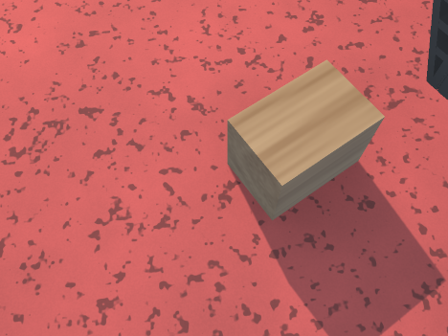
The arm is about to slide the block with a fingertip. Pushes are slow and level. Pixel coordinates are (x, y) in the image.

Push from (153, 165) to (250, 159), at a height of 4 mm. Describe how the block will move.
It slides along with almost no turn.
